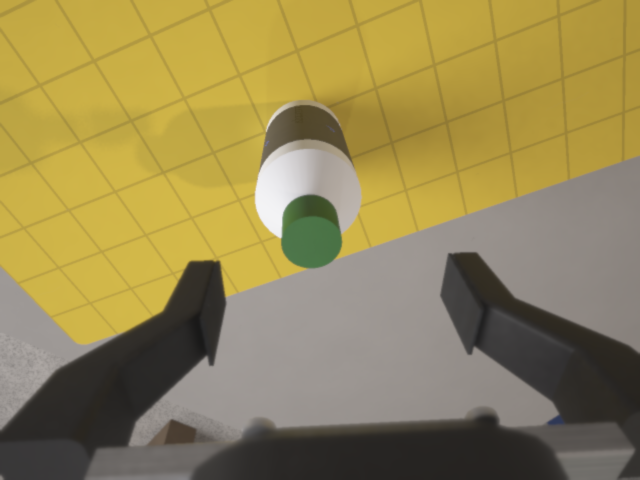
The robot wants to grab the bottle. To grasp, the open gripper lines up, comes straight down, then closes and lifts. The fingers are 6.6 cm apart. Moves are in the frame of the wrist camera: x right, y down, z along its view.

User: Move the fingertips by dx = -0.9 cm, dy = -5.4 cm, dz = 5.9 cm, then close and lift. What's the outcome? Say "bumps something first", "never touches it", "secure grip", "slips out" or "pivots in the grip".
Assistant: never touches it
